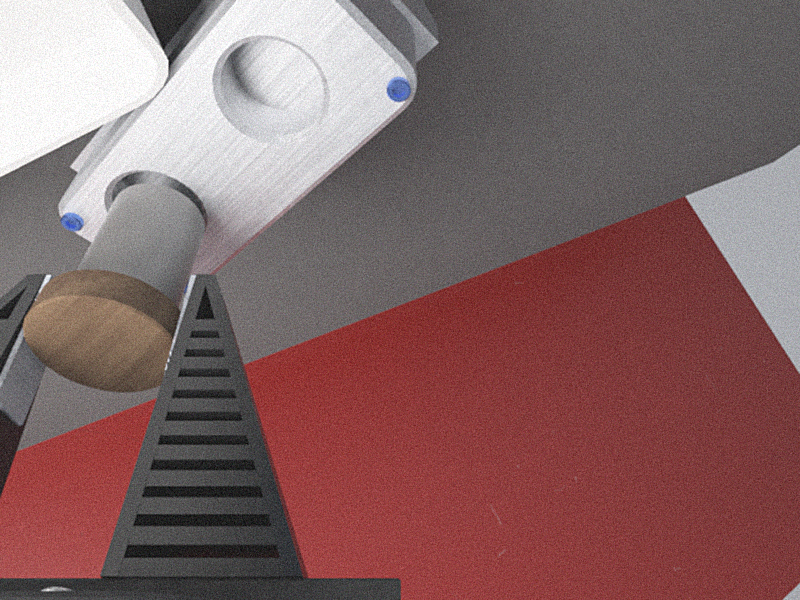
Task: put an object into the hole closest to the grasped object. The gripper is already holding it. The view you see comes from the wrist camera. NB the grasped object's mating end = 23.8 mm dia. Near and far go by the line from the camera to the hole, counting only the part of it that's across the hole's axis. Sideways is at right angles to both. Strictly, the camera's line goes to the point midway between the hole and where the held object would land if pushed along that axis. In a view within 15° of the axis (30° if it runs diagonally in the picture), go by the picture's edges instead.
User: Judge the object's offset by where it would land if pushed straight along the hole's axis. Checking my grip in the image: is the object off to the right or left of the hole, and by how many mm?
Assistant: Right, 1.5 mm
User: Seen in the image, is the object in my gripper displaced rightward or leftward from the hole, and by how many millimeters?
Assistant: Rightward, 1.5 mm
